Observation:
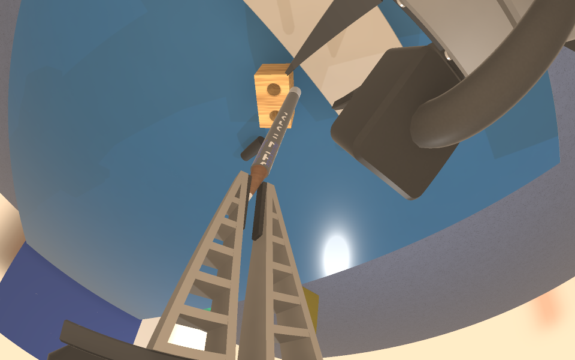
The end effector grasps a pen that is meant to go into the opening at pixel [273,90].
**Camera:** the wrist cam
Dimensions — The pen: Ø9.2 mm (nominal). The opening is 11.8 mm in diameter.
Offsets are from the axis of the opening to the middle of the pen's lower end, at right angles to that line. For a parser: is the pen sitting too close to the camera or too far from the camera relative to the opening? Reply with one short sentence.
It is too close to the camera.
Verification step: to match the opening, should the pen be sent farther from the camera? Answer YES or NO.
YES
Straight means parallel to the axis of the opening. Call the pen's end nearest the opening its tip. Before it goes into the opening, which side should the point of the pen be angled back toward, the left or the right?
It should be angled back toward the left.
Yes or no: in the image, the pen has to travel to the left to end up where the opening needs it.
Yes
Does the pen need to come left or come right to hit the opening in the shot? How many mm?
Left, 18 mm
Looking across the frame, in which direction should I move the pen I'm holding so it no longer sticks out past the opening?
To the left.
